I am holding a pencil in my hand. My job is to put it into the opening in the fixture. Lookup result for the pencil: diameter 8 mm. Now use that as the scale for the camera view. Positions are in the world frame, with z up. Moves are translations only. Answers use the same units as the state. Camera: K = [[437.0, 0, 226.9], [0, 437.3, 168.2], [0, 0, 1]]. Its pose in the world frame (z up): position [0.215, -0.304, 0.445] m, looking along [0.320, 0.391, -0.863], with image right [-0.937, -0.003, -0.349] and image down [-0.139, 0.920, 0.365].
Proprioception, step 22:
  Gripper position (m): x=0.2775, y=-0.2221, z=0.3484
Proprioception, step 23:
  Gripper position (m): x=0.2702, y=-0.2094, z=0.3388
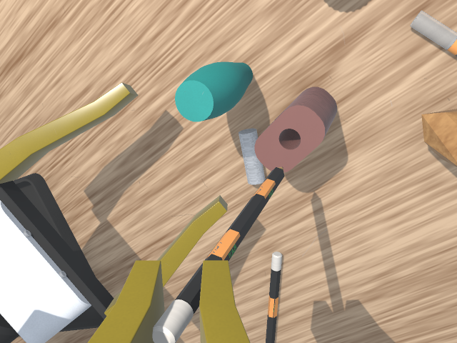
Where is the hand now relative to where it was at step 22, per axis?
x=-0.0073, y=0.0127, z=-0.0096
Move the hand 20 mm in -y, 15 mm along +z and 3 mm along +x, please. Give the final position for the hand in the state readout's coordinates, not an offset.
x=0.2732, y=-0.2294, z=0.3538
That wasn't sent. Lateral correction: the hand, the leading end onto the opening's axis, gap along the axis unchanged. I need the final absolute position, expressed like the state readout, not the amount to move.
x=0.2689, y=-0.2235, z=0.3388
